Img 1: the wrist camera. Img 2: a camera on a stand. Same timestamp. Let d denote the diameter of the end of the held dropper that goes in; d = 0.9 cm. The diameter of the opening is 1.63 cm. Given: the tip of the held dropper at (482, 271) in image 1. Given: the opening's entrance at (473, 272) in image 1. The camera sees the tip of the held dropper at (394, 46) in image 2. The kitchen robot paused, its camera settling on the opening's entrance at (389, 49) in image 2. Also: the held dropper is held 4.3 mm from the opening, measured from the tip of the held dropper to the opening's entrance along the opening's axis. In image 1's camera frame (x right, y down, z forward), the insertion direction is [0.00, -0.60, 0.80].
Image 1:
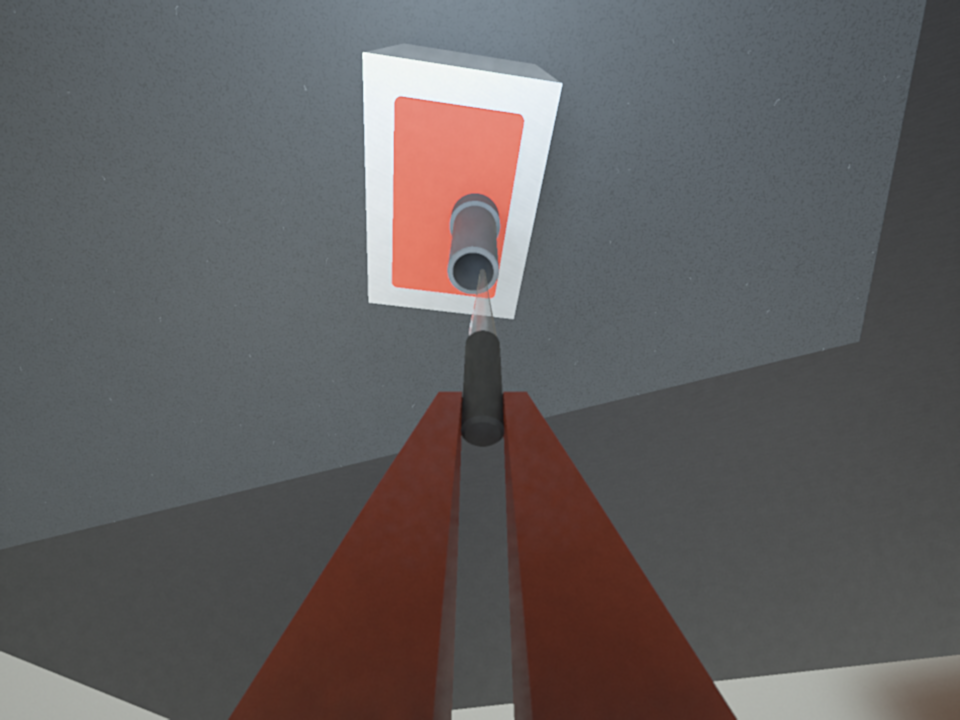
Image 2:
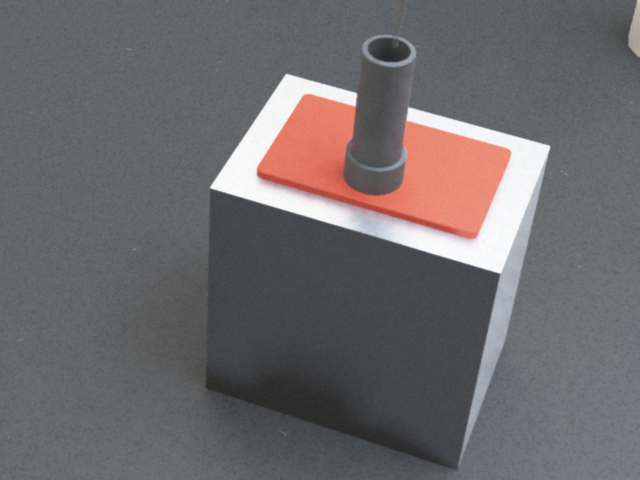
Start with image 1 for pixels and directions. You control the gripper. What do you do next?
Shift the held dropper 3.6 mm left. Then slide it straight in.
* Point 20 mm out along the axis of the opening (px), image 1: (472, 297)
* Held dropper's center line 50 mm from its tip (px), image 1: (482, 347)
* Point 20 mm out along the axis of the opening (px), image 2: (394, 4)
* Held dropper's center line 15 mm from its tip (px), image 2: (399, 12)
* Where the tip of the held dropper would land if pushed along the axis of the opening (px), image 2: (393, 56)
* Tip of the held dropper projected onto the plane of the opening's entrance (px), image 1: (482, 266)
